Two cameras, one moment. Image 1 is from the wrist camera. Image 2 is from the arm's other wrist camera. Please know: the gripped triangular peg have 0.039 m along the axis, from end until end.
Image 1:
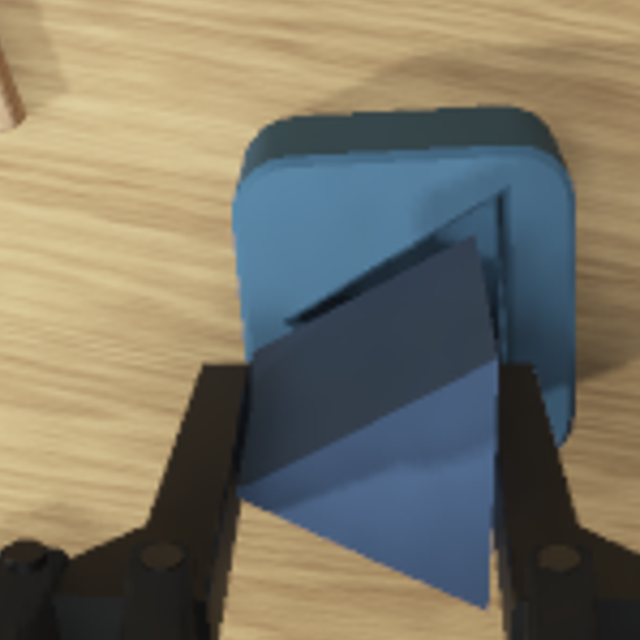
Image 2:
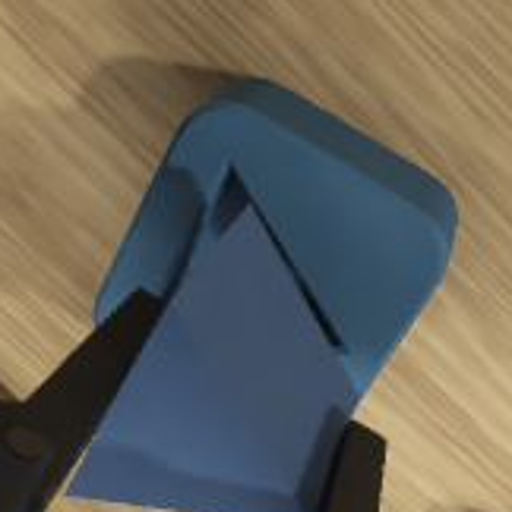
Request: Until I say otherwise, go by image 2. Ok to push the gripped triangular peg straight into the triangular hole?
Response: Not yet. Turn the gripped triangular peg 3° anticlockwise, as seen from its back end. Shift the gripped triangular peg 5.5 mm to the left and 2.7 mm toward the top of the picture. Then push it straight in.
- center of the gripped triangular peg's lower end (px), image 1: [398, 352]
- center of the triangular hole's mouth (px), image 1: [435, 314]
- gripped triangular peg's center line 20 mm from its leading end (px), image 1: [401, 419]
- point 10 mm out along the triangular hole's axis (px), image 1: [439, 343]
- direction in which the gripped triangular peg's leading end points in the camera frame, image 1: [-0.02, -0.34, 0.94]
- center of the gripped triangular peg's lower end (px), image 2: [250, 326]
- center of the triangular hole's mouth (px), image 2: [234, 287]
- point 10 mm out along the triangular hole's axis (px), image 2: [218, 310]
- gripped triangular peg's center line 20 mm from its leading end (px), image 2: [217, 382]
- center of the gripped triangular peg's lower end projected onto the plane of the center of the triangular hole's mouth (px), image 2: [265, 301]
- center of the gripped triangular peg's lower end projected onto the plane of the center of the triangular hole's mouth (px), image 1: [396, 320]
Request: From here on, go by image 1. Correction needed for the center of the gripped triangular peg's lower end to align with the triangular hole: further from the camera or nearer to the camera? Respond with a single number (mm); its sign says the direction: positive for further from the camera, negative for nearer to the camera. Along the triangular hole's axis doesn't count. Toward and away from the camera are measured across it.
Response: -0.6
